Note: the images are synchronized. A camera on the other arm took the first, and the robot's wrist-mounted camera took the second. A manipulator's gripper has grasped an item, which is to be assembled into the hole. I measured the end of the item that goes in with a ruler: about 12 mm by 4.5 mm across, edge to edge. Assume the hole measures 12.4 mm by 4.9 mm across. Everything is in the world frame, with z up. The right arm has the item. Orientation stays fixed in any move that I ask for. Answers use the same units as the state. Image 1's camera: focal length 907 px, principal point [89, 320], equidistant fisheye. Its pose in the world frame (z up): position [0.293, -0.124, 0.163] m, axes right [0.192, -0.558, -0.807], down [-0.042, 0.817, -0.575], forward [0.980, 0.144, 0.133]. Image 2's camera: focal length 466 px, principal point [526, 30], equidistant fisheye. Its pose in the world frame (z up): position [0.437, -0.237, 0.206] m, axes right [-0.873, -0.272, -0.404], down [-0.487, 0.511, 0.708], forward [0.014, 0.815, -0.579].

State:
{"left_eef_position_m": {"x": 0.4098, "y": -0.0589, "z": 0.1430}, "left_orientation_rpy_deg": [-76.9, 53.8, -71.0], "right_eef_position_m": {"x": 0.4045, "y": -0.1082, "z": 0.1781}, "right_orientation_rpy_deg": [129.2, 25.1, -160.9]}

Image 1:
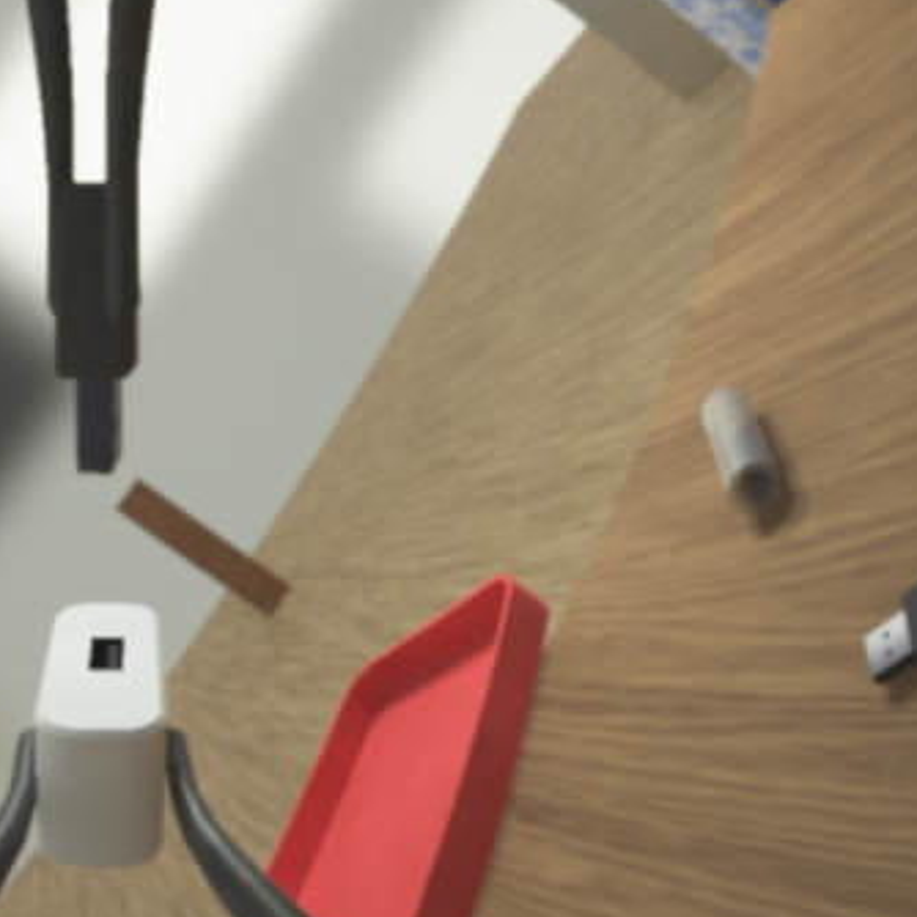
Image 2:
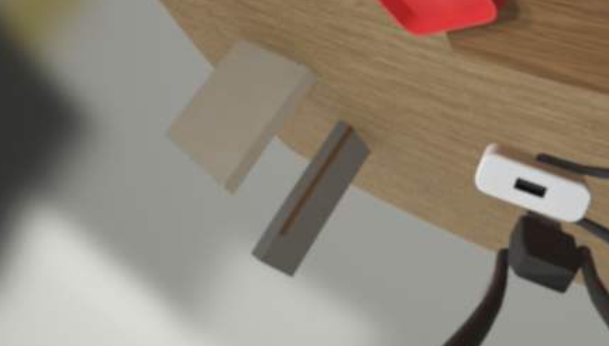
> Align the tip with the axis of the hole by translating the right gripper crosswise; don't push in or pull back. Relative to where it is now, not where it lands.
{"x": 0.0041, "y": -0.0001, "z": -0.0002}

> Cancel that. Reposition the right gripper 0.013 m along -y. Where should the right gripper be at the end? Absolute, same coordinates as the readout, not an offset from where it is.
{"x": 0.4045, "y": -0.1212, "z": 0.1781}
